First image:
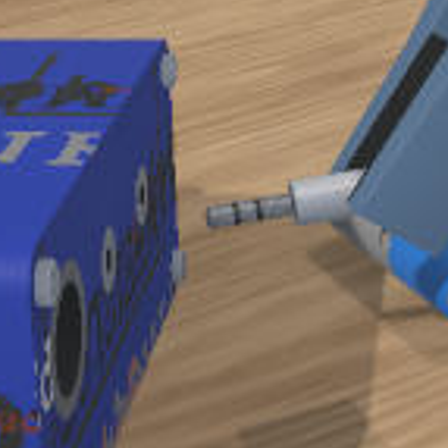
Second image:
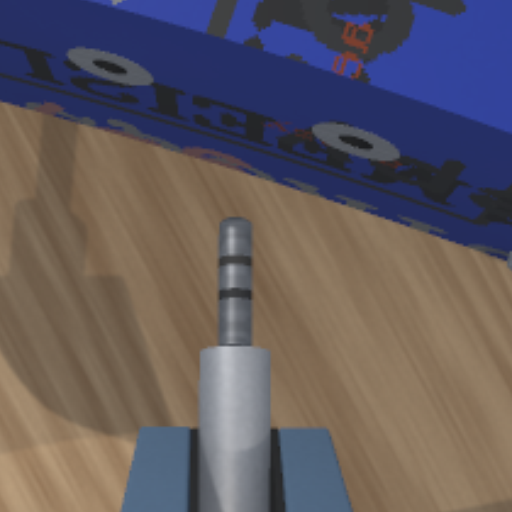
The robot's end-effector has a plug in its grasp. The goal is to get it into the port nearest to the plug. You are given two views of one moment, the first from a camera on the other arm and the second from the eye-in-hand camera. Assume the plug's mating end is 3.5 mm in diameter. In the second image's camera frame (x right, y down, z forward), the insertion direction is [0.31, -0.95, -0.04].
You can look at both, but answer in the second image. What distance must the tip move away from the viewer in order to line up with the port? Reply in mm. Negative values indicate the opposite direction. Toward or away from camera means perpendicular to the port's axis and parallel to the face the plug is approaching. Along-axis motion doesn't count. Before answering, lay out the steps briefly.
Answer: The second image: tip at (235, 220), port at (355, 142)
The first image: tip at (206, 218), port at (141, 195)
Let g be the gap along the axis, d the offset away from the second image's camera, and s the offset to the right in the second image
s ≈ -9.4 mm
In the second image it looks 11.5 mm out along the axis: 0.96 g + 0.29 d + 0.01 s = 11.5
In the first image it looks 3.4 mm across the axis (down is positive): 0.94 d - 0.35 s = 3.4
Solving: g = 12.0 mm, d = 0.1 mm
Answer: -0.1
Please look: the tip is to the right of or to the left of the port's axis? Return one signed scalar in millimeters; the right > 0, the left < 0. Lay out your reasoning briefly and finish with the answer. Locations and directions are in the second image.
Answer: Tip at (235, 220), port at (355, 142)
Gap along the axis ≈ 12.1 mm
Pushed straight in, it lands at (270, 114)
Its miss has a component of 89.4 px to the left
Scale that way ≈ 9.53 px/mm
Offset = 89.4 / 9.53 = 9.4 mm
Answer: -9.4
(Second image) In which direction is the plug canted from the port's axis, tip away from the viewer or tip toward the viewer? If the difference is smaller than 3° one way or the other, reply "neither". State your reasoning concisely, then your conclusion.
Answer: If it were straight, the plug would be seen about 79° from end-on
It's seen about 74° from end-on
Its tail end leans 79 - 74 = 5° toward the viewer, so its tip points away from the viewer
Answer: away
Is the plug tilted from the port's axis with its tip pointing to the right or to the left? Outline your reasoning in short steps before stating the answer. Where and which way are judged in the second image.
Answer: Tip at (235, 220)
20 mm back along its center line: (234, 410)
If it were straight, that would be at (176, 402)
The difference has a component of 58.5 px to the right
At about 9.83 px/mm, that's 58.5 / 9.83 = 6.0 mm
Its tail end leans asin(6.0 / 20) = 17° that way, so its tip points to the left
Answer: left
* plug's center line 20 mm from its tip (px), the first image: (330, 197)
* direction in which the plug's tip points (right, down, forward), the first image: [-0.98, 0.16, -0.09]
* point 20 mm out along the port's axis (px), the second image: (299, 319)
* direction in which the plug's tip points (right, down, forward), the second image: [0.01, -1.00, 0.05]
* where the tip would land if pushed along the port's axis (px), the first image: (131, 217)
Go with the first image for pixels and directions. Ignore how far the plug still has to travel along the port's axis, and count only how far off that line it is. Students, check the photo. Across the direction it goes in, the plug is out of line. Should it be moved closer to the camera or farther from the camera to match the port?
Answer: Farther
